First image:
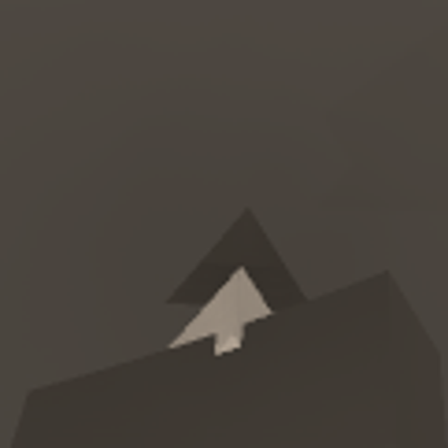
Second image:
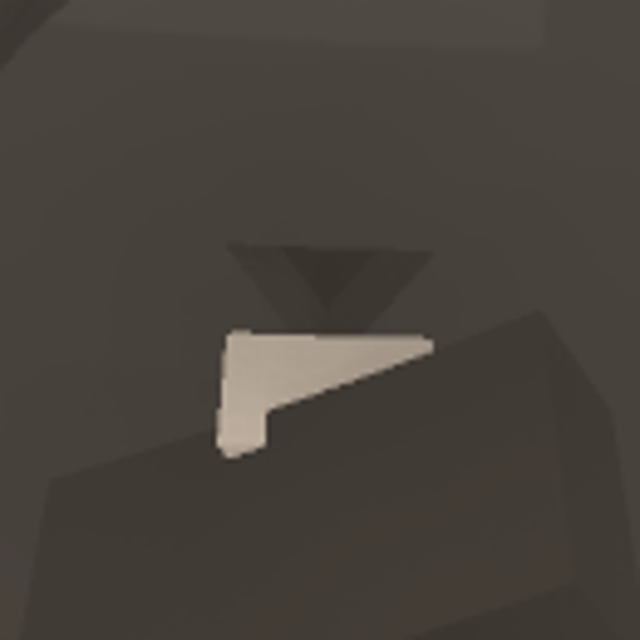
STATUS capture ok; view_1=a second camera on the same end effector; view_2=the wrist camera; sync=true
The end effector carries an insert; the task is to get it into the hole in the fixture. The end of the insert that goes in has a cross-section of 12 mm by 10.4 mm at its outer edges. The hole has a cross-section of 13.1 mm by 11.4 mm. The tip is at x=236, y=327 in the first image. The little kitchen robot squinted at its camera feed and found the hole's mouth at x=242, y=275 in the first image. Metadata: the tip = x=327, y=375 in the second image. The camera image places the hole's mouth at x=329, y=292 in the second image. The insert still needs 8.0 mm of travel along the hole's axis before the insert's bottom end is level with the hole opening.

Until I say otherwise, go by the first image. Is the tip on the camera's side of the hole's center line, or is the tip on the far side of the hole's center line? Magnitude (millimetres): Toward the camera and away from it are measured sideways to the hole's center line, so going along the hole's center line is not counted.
0.0 mm
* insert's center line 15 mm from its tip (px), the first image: x=222, y=441
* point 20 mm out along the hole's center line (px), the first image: x=226, y=417
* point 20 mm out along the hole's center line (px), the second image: x=324, y=515
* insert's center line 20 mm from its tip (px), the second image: x=322, y=619
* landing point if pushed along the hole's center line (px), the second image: x=329, y=292
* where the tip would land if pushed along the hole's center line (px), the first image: x=242, y=275
